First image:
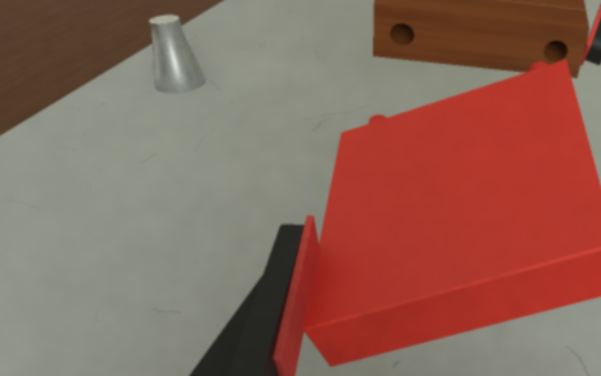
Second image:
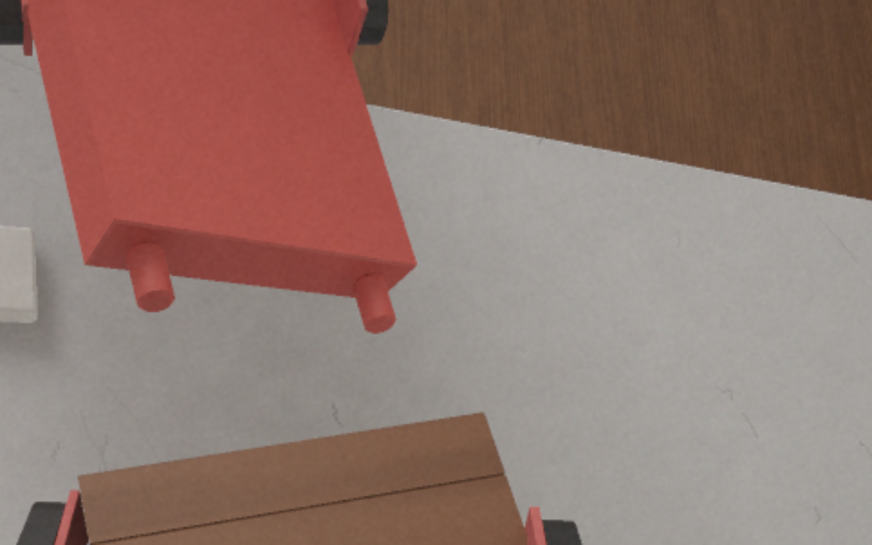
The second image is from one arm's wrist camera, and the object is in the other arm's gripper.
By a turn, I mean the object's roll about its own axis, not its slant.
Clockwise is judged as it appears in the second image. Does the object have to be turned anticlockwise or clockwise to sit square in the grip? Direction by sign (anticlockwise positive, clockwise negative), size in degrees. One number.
20

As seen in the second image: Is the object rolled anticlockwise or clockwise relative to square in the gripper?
clockwise
